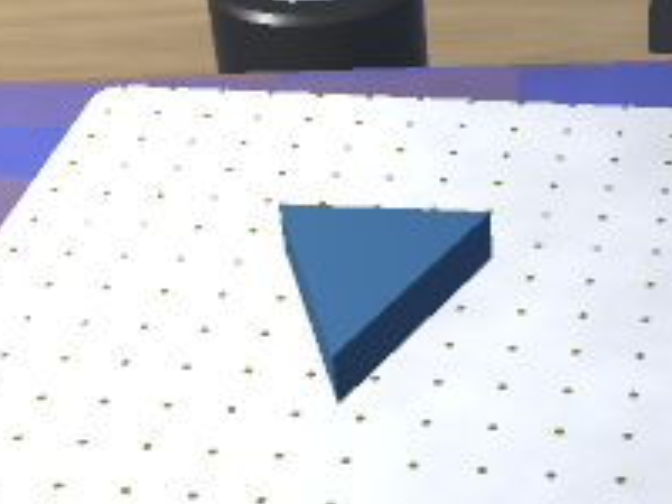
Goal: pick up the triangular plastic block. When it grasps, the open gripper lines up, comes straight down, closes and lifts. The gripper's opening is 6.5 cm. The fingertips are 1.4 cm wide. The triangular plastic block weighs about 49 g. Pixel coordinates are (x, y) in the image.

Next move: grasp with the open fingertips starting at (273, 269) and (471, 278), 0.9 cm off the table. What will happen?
It's held firmly, and lifts cleanly.
